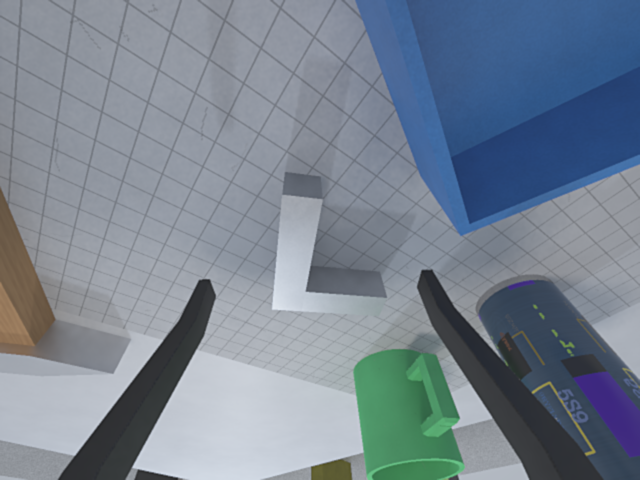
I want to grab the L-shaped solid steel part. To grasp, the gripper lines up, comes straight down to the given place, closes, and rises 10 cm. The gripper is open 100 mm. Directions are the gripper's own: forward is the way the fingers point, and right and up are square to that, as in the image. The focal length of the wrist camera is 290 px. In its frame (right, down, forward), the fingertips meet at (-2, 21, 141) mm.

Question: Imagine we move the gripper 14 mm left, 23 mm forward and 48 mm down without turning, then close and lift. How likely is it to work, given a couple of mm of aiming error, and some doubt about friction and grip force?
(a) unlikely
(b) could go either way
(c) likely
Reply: a

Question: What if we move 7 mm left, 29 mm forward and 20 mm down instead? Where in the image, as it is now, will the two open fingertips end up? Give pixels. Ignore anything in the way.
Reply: (222, 273) and (386, 266)

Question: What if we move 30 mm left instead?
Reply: (150, 290) and (357, 281)

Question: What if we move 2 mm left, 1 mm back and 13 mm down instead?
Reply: (215, 307) and (410, 298)

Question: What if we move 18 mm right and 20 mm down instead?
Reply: (257, 311) and (445, 302)
